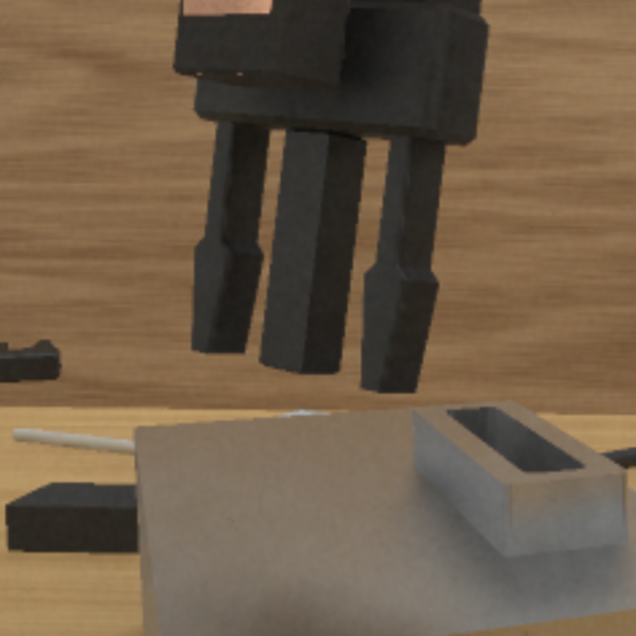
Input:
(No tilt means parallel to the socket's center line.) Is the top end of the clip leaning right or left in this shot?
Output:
Right.
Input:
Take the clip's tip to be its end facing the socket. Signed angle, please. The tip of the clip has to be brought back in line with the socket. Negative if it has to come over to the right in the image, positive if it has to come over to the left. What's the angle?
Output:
-8°
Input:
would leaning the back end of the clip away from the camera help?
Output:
no
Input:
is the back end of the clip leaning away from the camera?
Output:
yes
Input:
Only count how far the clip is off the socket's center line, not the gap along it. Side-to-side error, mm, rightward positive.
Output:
-25 mm
